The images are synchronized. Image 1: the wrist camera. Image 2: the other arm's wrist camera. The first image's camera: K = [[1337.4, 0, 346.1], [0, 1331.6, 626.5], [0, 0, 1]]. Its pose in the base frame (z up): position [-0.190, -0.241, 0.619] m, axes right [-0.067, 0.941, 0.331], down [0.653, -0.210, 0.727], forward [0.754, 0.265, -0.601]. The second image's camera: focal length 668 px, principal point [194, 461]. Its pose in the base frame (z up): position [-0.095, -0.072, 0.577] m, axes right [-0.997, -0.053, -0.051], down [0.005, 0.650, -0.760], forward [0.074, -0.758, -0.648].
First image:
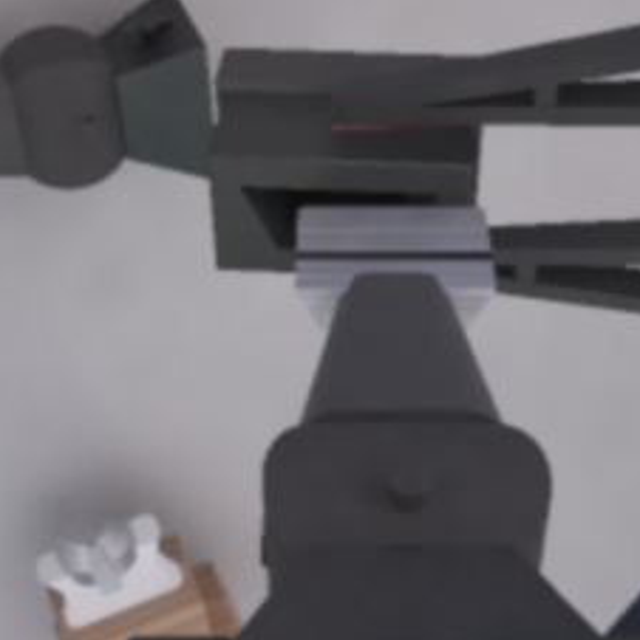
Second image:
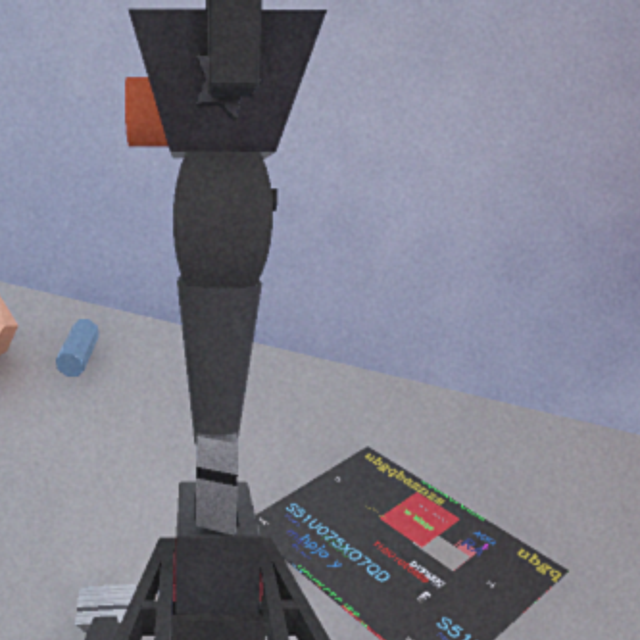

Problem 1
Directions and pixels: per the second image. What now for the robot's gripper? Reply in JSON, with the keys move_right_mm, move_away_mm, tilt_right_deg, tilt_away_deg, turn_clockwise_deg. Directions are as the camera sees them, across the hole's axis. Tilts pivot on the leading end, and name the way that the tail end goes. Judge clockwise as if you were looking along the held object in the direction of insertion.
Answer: {"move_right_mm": 0.3, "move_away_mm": 7.1, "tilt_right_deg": -1, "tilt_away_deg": 4, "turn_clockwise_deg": 0}
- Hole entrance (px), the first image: [339, 221]
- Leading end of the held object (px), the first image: [391, 233]
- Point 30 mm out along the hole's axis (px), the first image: [319, 352]
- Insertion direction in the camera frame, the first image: [0.07, -0.73, 0.68]
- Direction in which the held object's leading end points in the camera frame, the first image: [0.00, -0.73, 0.68]
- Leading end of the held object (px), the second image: [214, 510]
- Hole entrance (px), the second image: [215, 505]
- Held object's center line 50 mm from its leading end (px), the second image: [218, 272]
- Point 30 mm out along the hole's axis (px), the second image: [216, 375]
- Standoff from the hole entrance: 1.6 mm
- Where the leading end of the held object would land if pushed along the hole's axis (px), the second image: [214, 517]
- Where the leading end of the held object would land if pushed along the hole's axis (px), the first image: [391, 227]
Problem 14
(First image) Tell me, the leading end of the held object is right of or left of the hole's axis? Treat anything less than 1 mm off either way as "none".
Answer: Right
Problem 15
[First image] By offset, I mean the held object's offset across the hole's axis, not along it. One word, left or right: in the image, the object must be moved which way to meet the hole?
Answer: left
